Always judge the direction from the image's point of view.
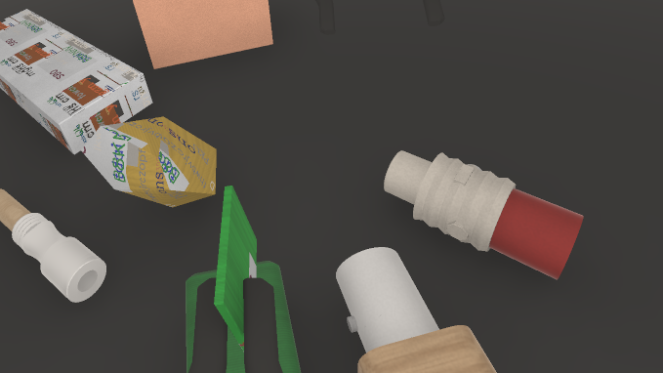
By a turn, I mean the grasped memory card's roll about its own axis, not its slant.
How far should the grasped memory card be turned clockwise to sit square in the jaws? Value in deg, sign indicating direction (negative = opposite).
17
